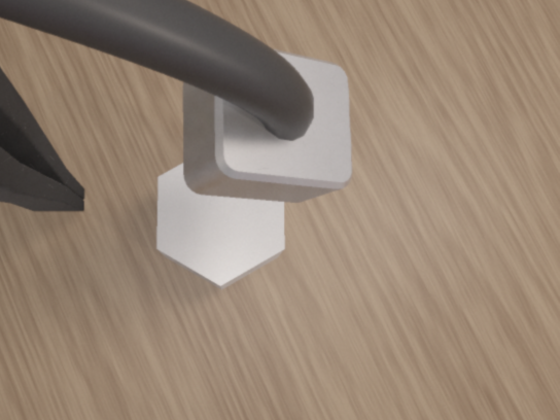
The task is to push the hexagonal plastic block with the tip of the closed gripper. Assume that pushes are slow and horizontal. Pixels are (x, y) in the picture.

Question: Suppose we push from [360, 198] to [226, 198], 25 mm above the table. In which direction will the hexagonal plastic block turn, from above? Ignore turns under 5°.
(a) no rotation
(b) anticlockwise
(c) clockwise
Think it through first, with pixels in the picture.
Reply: In the picture, it goes mostly left.
The center of mass is at [221, 219].
The push's line passes above the center of mass.
Pushing left, above the center of mass, turns it counterclockwise.
Answer: b
